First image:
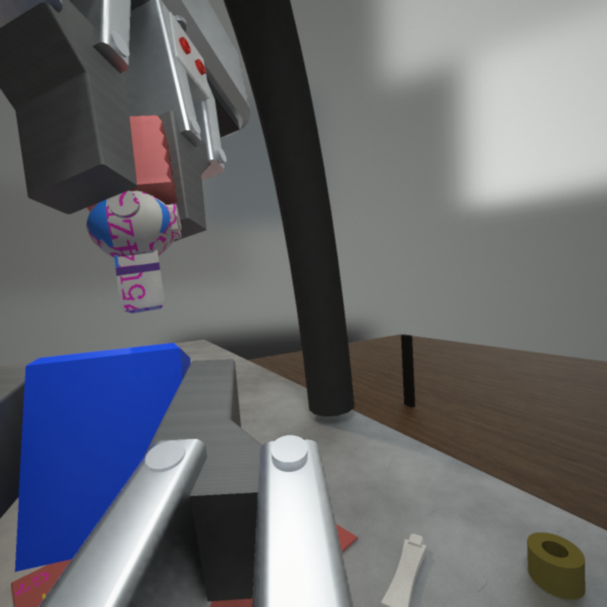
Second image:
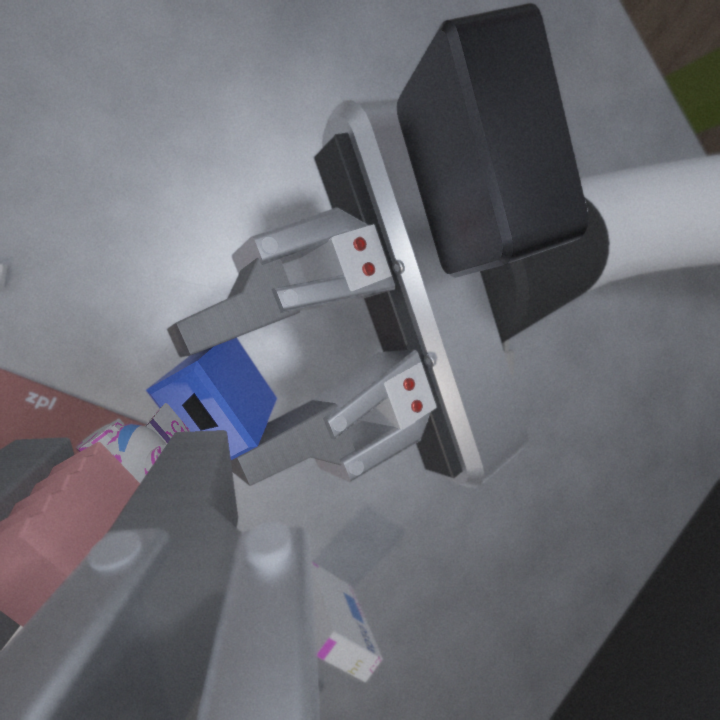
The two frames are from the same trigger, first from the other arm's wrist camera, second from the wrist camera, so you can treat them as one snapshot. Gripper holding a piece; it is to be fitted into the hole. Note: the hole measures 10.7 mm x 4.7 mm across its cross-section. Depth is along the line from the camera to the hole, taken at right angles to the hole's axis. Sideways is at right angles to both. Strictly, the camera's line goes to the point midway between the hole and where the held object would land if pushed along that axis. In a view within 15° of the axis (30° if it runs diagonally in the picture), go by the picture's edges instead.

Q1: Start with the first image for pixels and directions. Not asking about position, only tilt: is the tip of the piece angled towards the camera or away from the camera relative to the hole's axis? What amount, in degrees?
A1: 1° away
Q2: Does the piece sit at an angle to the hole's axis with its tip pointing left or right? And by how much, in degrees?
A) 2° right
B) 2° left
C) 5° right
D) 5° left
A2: C
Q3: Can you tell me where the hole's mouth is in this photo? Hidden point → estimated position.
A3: (127, 352)
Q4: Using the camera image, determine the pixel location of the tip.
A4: (145, 309)
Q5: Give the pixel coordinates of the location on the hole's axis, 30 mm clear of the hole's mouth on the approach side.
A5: (125, 226)
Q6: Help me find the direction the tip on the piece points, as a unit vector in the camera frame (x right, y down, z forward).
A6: [0.22, 0.96, -0.20]
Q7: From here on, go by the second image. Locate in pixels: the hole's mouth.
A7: (199, 414)
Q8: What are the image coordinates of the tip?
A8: (173, 420)
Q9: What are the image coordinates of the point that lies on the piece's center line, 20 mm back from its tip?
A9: (137, 473)
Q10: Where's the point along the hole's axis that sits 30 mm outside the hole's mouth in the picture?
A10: (142, 483)
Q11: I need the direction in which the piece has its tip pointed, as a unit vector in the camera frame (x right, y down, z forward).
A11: [-0.10, -0.35, 0.93]
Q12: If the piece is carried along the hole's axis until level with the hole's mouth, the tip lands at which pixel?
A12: (188, 403)
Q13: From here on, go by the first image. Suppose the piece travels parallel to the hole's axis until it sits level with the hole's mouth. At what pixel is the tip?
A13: (146, 351)
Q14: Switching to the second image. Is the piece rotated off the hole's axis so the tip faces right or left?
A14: left
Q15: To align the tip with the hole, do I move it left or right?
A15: right
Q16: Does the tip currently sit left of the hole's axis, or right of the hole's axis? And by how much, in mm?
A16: 3.6 mm left
